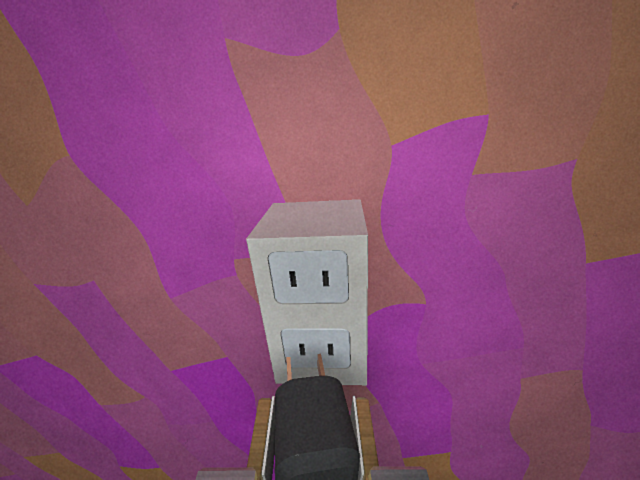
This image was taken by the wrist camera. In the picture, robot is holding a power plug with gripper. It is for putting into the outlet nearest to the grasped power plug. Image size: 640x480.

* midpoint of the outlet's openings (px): [316, 349]
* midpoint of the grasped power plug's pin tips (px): [303, 360]
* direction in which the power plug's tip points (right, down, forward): [-0.15, -0.38, 0.91]
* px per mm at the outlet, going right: 2.3
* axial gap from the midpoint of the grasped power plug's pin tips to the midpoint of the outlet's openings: 7.5 mm
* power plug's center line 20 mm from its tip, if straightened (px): [296, 407]
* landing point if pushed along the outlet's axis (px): [306, 346]

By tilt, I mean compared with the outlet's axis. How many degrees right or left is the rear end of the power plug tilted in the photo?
13° right.

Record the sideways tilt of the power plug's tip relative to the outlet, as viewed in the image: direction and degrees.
Left, 13°

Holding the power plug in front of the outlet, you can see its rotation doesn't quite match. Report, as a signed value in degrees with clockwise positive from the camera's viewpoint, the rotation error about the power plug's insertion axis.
+5 degrees

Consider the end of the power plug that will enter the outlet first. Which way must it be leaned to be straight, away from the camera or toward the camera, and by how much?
Toward the camera, 4°

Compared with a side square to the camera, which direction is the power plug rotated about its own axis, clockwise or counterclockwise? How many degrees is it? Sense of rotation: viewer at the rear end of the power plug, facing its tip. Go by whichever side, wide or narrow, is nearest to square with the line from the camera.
5 deg clockwise
